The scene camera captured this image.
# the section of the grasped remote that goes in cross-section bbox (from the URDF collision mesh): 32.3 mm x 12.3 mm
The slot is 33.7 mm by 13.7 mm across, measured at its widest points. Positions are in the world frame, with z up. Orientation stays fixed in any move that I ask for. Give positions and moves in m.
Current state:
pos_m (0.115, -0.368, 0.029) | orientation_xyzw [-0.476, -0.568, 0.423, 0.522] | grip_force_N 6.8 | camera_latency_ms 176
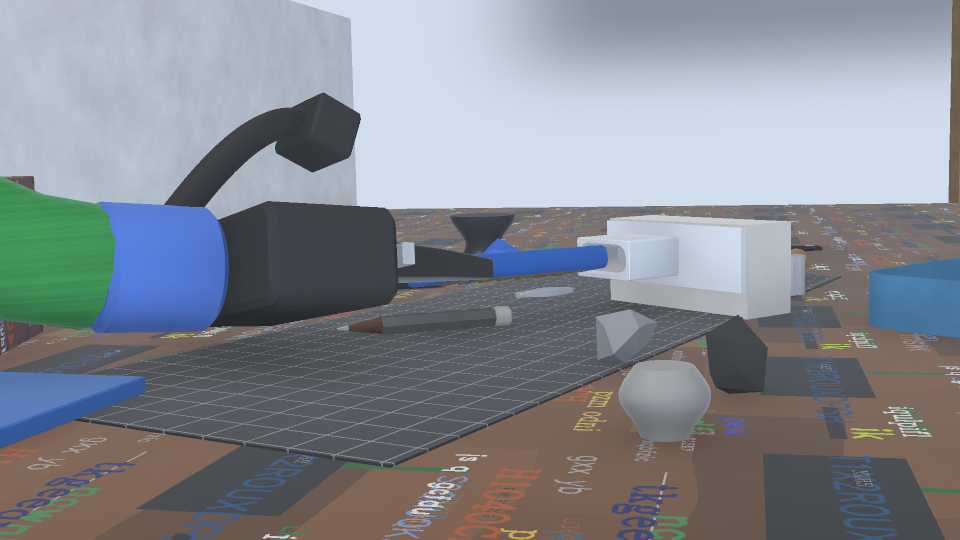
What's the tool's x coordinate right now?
0.115 m
